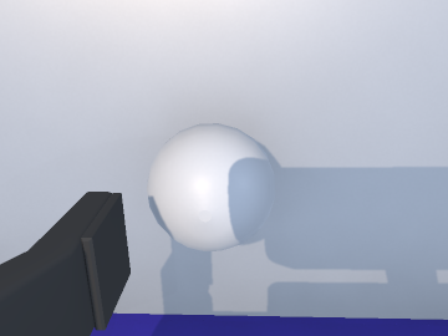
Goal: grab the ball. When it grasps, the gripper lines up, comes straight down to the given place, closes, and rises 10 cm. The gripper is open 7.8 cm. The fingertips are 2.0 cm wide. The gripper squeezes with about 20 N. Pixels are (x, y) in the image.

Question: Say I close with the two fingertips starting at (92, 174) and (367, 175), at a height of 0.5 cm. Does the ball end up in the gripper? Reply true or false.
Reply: true
